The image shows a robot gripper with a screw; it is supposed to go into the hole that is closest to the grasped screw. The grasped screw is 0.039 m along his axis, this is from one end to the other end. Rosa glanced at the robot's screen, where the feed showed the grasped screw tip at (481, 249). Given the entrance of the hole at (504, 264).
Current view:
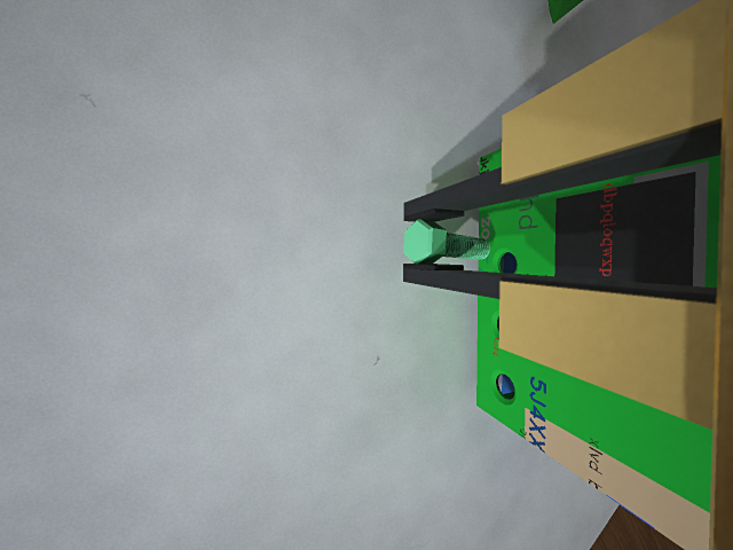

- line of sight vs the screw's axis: 37.0°
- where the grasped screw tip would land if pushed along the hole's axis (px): (496, 249)
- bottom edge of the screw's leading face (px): (480, 259)

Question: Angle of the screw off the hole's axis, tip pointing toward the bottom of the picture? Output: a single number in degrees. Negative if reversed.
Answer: 3.3

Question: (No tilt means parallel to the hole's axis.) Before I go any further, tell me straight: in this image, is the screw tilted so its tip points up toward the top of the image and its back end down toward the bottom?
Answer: No

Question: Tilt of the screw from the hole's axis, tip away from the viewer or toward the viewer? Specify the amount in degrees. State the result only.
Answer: 11.7° away

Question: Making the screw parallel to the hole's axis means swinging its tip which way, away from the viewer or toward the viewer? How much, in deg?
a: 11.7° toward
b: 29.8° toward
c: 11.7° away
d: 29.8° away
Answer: a

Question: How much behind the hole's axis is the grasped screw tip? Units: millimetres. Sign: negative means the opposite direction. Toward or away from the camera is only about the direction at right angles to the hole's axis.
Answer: 4.7

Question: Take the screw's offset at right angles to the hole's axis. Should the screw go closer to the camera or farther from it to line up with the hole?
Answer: Closer
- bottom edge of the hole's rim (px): (504, 276)
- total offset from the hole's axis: 8.3 mm
